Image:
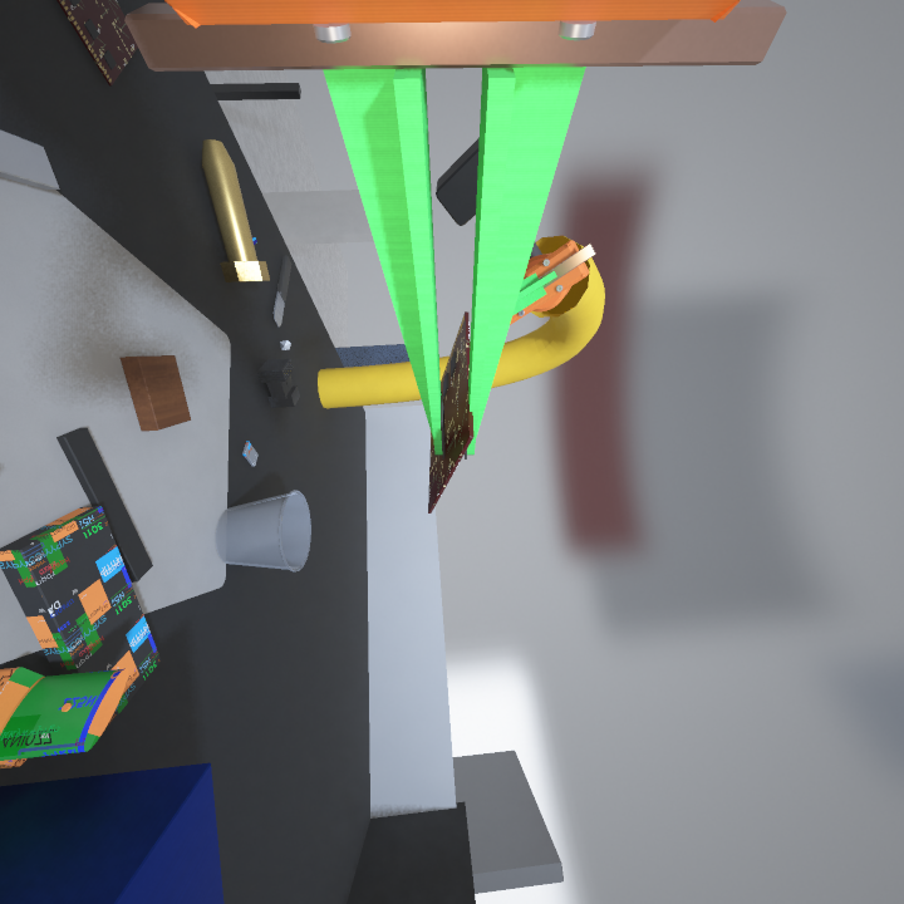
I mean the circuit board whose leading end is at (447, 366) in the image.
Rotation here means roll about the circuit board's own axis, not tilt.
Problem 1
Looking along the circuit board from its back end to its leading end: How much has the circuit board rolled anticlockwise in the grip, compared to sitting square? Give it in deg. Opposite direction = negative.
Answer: -15
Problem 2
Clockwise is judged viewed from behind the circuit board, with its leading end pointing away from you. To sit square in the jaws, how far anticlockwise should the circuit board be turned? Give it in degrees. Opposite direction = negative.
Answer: 15
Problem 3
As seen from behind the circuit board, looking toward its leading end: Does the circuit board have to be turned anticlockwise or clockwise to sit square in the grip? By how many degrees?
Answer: 15° anticlockwise
